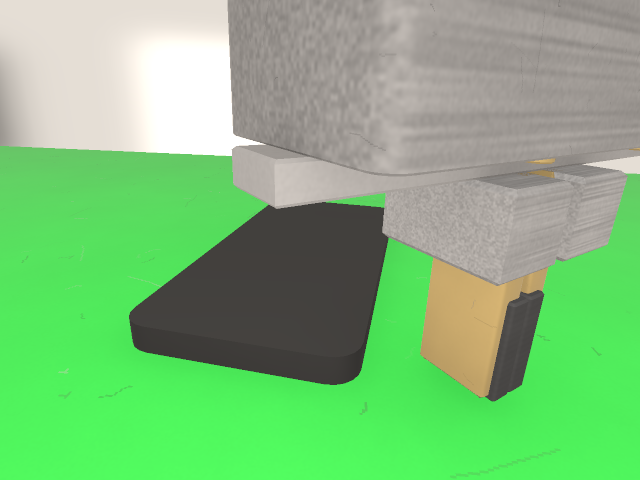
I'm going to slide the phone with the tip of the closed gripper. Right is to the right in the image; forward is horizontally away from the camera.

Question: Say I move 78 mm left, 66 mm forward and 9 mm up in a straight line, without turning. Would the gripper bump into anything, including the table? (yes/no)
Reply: yes
